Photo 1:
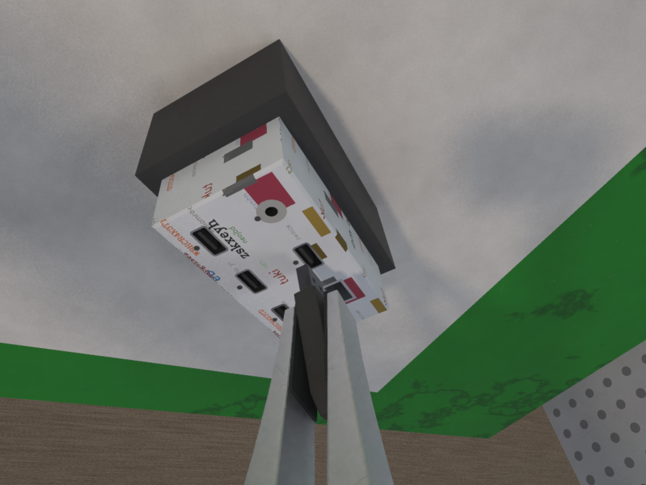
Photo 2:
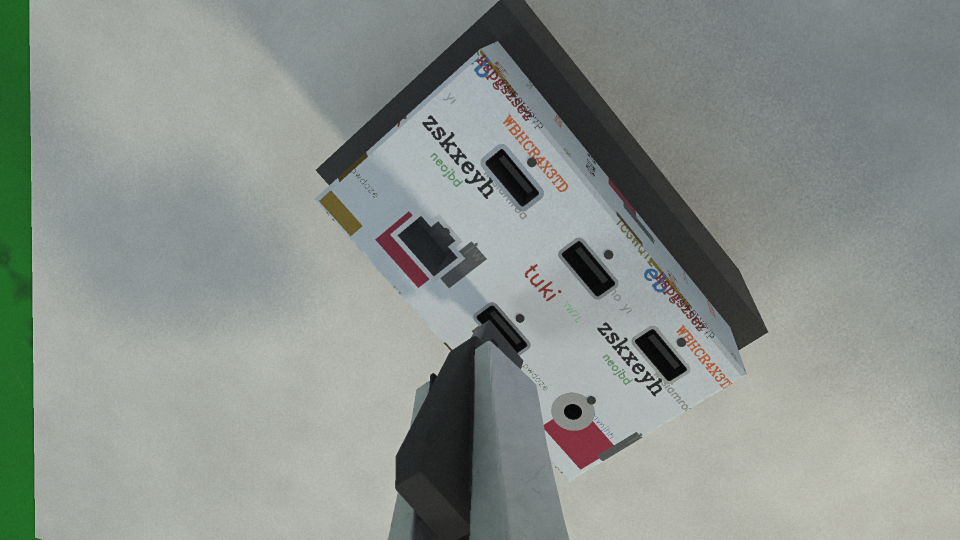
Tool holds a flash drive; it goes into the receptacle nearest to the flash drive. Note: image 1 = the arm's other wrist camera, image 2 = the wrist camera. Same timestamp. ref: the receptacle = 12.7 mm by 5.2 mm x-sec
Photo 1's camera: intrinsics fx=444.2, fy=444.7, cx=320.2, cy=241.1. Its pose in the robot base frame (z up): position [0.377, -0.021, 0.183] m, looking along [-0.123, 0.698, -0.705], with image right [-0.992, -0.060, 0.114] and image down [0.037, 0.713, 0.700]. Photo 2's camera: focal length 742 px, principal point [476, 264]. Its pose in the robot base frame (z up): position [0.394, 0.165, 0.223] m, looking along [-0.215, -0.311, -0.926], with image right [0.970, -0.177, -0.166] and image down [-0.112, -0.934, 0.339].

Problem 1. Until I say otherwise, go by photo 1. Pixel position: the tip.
[308, 275]
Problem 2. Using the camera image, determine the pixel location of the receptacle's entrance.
[308, 256]
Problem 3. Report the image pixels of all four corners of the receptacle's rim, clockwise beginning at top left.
[293, 249], [306, 243], [322, 263], [310, 268]
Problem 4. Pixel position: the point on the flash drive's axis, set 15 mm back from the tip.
[315, 308]
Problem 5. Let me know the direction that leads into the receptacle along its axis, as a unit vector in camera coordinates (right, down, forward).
[-0.11, -0.70, 0.71]
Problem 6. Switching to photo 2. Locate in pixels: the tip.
[499, 345]
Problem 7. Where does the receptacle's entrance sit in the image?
[501, 331]
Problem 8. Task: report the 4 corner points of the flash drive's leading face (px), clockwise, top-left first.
[474, 329], [489, 319], [524, 360], [508, 370]
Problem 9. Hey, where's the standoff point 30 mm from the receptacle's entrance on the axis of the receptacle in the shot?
[480, 397]
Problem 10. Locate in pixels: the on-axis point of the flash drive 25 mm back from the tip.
[473, 408]
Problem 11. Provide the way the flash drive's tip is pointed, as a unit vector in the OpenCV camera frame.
[0.22, -0.37, 0.90]
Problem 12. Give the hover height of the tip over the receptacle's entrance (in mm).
8.6
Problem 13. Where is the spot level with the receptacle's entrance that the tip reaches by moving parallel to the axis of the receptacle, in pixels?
[504, 328]
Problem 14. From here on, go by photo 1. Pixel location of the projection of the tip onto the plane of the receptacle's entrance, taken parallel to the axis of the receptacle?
[306, 257]
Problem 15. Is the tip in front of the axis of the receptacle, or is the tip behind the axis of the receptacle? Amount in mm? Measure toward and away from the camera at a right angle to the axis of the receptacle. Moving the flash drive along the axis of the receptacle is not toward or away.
0.5 mm behind
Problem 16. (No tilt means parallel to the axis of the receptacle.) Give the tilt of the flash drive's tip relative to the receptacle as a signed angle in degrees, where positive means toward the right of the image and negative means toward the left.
-3°
